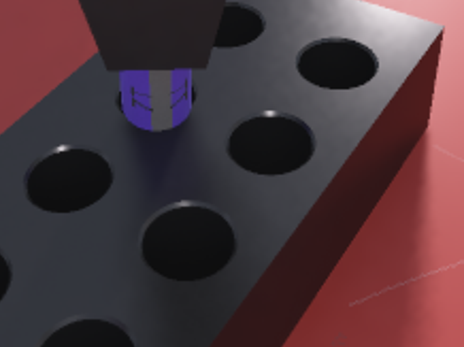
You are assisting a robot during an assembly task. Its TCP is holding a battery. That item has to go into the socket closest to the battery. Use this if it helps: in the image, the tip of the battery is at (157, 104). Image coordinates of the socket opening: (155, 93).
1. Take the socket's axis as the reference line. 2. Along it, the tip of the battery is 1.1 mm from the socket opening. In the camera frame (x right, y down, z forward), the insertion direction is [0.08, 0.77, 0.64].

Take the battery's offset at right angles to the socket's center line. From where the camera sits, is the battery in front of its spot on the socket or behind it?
in front

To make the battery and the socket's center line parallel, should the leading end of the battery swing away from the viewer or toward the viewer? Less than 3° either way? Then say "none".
toward

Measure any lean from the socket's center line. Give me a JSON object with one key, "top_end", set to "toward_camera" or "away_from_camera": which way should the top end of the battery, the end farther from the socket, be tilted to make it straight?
{"top_end": "away_from_camera"}

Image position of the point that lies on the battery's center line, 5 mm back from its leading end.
(156, 88)

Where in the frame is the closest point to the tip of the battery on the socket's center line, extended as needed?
(155, 89)

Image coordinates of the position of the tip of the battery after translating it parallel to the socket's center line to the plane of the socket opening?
(157, 108)
